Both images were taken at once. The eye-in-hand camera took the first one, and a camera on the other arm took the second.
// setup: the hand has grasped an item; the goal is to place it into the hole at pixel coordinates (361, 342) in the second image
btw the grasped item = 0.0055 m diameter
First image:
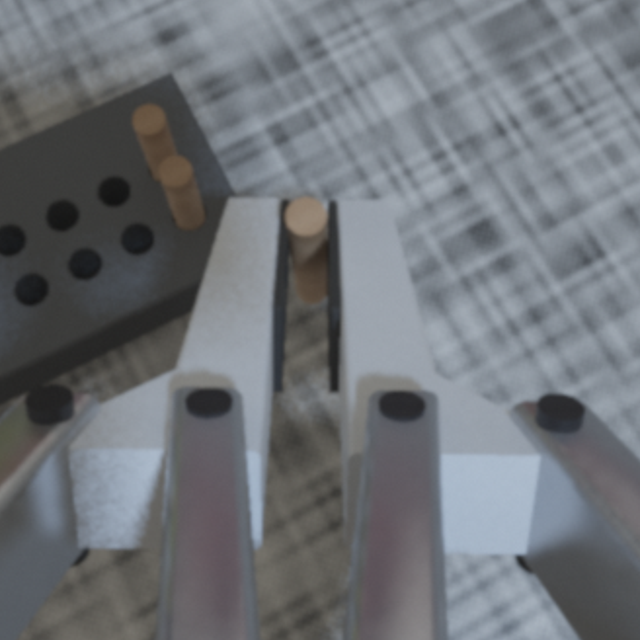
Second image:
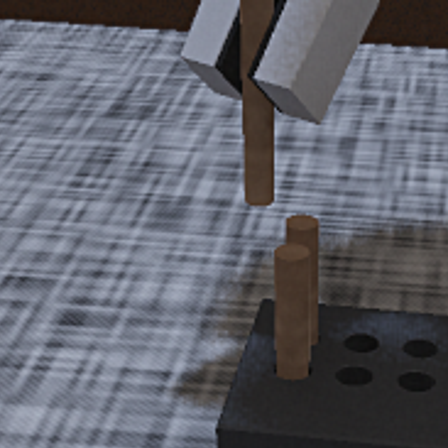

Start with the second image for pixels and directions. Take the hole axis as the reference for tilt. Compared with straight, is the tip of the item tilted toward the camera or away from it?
The tip is tilted 2° away from the camera.
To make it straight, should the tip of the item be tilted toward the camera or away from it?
The tip should be tilted 2° toward the camera.
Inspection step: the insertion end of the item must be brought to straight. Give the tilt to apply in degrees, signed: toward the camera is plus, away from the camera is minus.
2°
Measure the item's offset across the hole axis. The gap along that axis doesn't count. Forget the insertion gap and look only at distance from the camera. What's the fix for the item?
Move it toward the camera.
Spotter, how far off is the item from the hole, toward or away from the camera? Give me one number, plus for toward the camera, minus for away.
-29 mm
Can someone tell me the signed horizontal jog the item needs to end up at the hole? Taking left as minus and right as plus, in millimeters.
+19 mm
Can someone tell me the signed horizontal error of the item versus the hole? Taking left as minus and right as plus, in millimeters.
-19 mm
